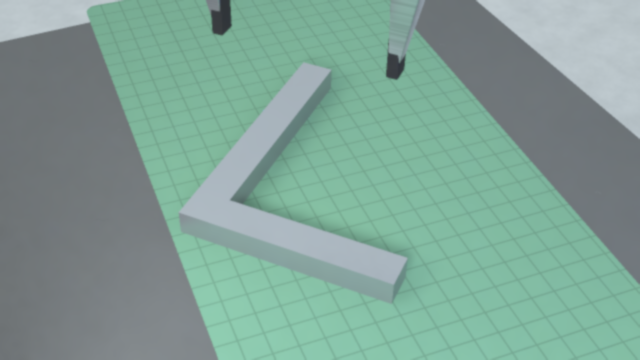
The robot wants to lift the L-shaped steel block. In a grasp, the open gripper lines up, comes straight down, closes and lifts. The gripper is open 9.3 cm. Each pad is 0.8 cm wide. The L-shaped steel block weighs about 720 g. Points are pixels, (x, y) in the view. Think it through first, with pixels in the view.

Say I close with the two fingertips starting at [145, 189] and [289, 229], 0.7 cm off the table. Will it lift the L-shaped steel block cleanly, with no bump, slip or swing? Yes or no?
Way in: a finger hits the L-shaped steel block at [286, 225].
Answer: No
